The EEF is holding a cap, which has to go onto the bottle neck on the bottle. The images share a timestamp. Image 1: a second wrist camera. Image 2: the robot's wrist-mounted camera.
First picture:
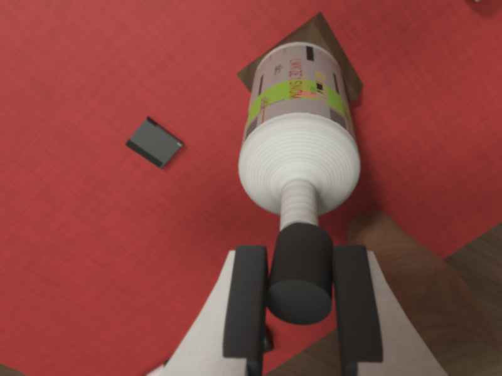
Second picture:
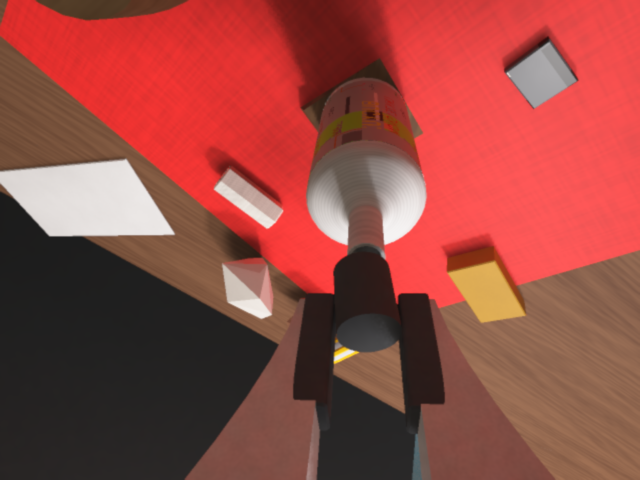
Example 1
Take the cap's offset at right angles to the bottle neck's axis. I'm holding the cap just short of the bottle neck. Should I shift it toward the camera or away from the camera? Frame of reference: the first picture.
I should shift it away from the camera.

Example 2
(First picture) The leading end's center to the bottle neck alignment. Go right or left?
Left

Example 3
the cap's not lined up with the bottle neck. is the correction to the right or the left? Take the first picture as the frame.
to the left

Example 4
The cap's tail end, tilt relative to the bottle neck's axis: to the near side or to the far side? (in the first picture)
Near side

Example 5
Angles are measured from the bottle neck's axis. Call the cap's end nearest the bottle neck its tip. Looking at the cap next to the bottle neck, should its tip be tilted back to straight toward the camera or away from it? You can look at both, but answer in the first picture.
Its tip should be tilted back toward the camera.

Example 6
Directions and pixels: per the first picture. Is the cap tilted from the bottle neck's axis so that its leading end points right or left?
Right

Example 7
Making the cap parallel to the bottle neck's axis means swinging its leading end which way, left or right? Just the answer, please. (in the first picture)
Left
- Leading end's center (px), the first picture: [304, 244]
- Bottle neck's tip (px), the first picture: [299, 234]
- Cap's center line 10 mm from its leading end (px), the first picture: [301, 272]
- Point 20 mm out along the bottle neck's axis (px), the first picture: [300, 293]
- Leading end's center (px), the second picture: [361, 271]
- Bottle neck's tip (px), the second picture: [366, 258]
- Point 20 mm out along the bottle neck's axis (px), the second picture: [366, 314]
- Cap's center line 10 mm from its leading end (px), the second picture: [364, 300]
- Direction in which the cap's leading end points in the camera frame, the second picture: [-0.01, -0.66, 0.75]
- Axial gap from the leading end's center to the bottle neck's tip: 4.5 mm
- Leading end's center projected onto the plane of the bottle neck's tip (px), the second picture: [361, 260]
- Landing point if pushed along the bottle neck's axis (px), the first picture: [304, 232]

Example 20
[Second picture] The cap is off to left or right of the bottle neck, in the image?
Left

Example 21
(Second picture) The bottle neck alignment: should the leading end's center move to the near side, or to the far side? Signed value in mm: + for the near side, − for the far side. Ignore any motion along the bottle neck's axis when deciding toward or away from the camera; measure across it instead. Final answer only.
0.6

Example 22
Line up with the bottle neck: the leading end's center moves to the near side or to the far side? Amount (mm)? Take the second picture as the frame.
0.6 mm to the near side
